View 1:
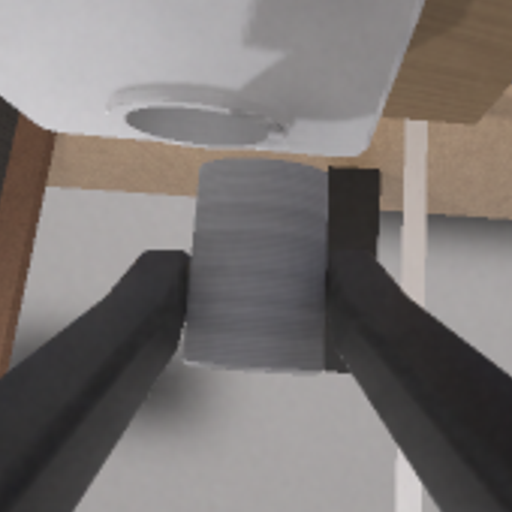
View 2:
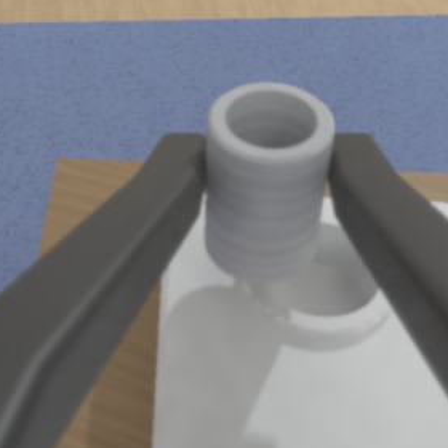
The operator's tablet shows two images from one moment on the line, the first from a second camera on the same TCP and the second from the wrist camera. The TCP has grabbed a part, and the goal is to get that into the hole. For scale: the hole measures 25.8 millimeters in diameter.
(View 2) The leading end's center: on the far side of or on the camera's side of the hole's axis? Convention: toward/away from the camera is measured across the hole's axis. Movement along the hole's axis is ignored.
camera's side

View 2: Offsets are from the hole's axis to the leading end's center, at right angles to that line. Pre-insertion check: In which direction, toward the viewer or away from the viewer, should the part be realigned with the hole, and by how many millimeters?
Away from the viewer, 2.0 mm
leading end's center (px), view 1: [264, 173]
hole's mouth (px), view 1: [196, 128]
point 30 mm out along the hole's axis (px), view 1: [172, 307]
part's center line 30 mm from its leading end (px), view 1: [252, 362]
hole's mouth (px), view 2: [319, 266]
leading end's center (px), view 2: [260, 239]
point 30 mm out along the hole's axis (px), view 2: [341, 155]
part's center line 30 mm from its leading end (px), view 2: [271, 122]
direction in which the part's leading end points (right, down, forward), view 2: [-0.07, 0.78, 0.62]
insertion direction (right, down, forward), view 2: [-0.10, 0.79, 0.61]
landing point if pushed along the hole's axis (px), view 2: [257, 262]
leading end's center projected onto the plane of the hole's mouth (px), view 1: [267, 134]

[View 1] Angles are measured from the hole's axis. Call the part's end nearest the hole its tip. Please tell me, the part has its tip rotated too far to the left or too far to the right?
Too far to the left.

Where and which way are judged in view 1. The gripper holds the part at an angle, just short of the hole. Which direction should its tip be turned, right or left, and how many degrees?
Right, 2 degrees
